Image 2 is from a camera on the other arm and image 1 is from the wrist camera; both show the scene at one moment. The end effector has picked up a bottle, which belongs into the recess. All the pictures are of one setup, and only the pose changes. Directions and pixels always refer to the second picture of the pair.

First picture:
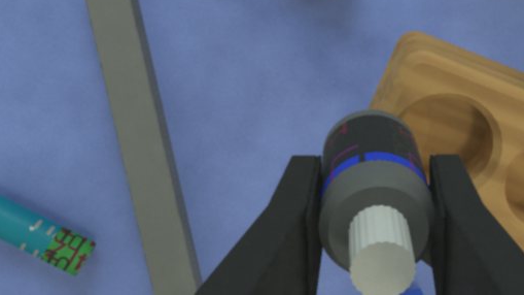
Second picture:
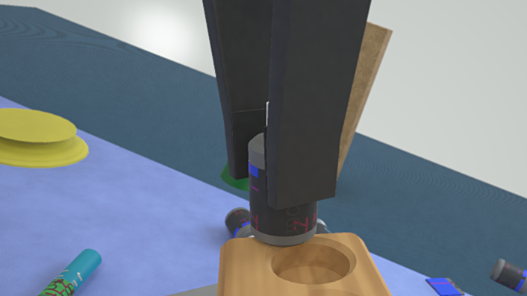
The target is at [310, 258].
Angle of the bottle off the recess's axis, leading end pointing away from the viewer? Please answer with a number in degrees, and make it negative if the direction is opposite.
2

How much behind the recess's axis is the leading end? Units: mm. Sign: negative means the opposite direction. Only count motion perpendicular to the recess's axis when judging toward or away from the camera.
17.1
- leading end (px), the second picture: [283, 232]
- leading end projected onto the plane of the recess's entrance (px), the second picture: [283, 233]

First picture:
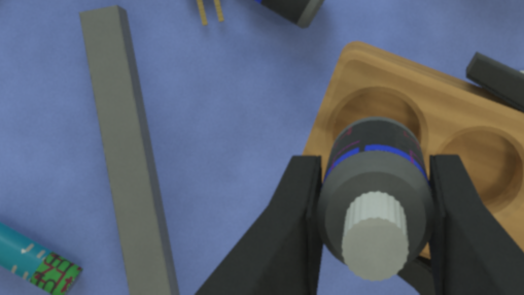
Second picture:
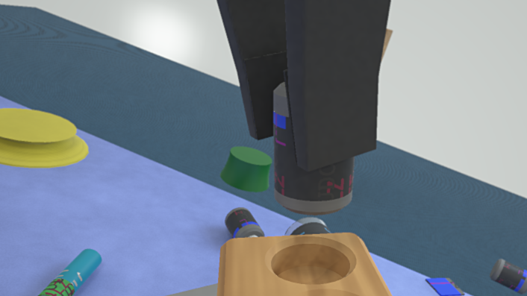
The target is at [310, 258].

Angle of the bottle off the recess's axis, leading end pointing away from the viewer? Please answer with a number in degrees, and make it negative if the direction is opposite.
0

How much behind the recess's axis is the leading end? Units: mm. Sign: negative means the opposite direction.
0.3
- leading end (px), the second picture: [312, 201]
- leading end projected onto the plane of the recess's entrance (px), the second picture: [311, 257]
